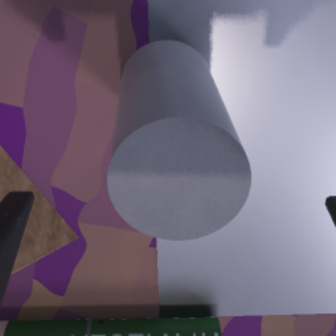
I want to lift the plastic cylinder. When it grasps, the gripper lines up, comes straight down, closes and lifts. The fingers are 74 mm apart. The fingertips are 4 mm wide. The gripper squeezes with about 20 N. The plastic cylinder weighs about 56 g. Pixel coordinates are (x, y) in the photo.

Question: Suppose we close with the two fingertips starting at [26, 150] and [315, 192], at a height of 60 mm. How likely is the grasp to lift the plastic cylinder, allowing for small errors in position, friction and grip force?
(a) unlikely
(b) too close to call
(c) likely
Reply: b
